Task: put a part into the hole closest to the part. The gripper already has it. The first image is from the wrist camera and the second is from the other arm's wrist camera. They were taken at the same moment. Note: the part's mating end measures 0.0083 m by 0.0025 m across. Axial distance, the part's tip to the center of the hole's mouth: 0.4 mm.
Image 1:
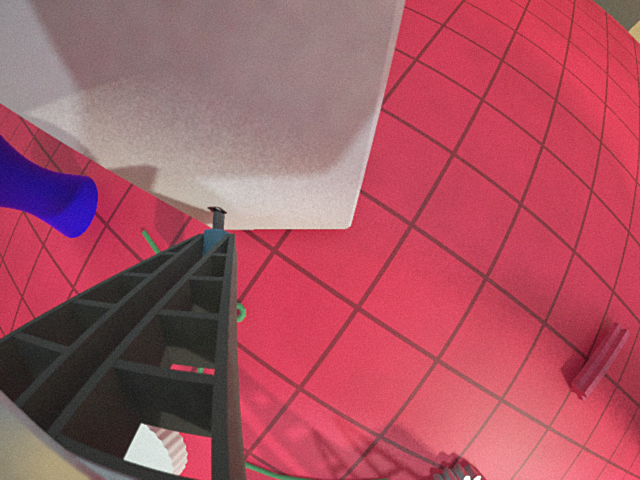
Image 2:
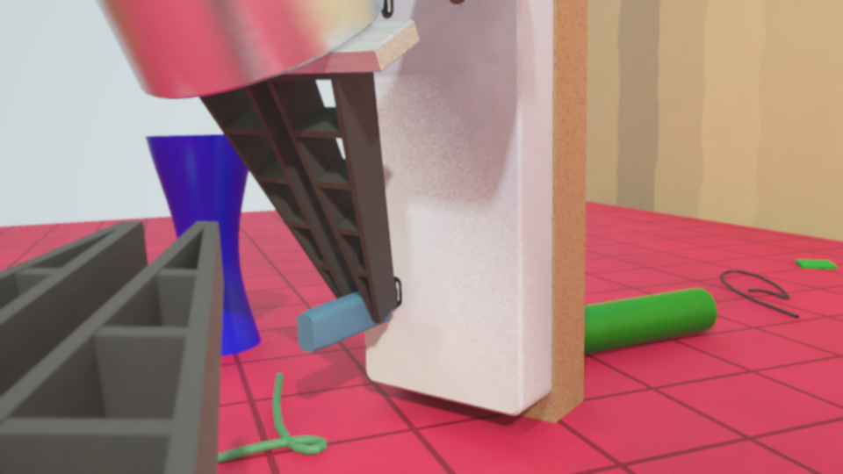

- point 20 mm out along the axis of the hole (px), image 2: (359, 303)
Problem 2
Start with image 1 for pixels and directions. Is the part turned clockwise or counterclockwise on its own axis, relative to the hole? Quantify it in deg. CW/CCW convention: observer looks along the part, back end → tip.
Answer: clockwise, 2°
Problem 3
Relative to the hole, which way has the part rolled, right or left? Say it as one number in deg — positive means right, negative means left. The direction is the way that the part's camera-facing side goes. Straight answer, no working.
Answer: 2
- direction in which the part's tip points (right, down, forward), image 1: [0.03, -0.99, 0.11]
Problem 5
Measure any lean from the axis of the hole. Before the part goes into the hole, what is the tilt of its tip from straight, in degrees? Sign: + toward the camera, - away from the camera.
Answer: +3°
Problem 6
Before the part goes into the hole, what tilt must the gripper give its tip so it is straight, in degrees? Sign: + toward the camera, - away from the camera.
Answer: -3°
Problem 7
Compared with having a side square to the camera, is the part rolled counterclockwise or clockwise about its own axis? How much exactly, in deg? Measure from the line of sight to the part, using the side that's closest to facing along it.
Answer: counterclockwise, 20°
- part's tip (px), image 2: (395, 297)
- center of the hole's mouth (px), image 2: (395, 291)
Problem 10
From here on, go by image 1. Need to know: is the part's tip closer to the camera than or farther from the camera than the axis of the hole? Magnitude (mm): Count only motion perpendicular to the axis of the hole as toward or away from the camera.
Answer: farther, 1.9 mm
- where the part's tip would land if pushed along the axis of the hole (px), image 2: (396, 297)
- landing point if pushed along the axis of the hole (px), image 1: (219, 211)
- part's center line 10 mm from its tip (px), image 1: (217, 239)
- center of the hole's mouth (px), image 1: (217, 210)
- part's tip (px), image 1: (219, 212)
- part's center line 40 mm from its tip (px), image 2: (314, 329)
